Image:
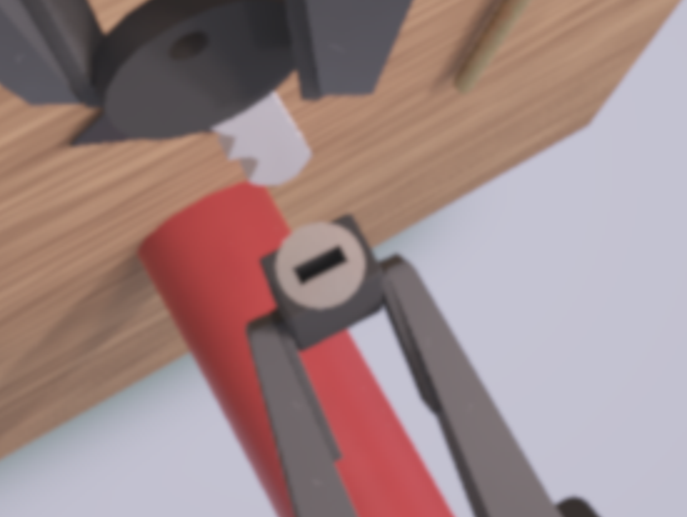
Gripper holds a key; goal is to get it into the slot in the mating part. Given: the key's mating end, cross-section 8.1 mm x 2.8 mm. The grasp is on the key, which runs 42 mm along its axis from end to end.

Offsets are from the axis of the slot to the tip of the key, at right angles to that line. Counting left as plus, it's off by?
2.5 mm
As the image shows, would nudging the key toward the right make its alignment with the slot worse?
No
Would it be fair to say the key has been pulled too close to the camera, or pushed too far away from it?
pulled
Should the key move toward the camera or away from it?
away
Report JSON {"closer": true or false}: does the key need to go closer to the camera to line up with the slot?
{"closer": false}
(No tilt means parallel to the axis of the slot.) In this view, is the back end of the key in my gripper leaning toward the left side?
Yes
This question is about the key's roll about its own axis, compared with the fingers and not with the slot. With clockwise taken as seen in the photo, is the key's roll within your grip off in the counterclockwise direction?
Yes
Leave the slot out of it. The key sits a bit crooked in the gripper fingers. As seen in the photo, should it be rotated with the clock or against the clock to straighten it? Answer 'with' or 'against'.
with
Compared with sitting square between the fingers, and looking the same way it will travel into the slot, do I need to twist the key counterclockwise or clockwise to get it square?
clockwise
